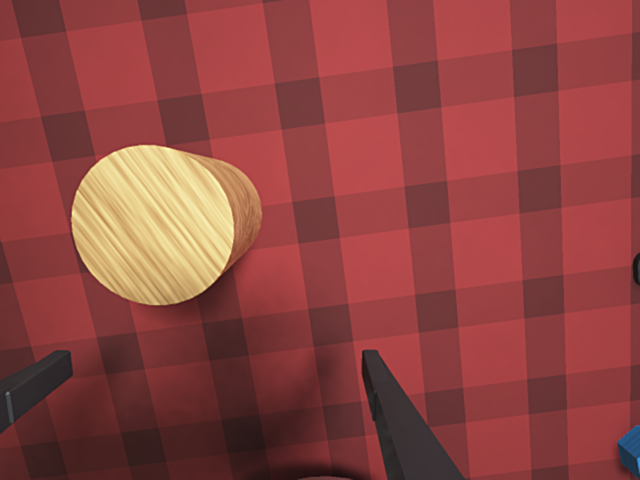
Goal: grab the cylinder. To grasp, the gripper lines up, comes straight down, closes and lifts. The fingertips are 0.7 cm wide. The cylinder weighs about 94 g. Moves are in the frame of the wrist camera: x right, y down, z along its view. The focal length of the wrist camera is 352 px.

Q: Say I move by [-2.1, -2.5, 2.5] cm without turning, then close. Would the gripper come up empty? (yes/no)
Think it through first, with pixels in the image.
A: Open fingertips: [64, 284] and [305, 284]
Their height above the table: 3.7 cm
Way in: clear.
The fingers overlap it by 2.7 cm from their tips.
They meet a corner or a slope.
That's too steep for friction to hold.
Answer: yes

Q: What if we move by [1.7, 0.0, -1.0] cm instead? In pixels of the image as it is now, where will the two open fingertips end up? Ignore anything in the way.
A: [103, 374] and [416, 374]

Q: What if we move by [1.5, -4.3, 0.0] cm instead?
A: [115, 244] and [403, 245]
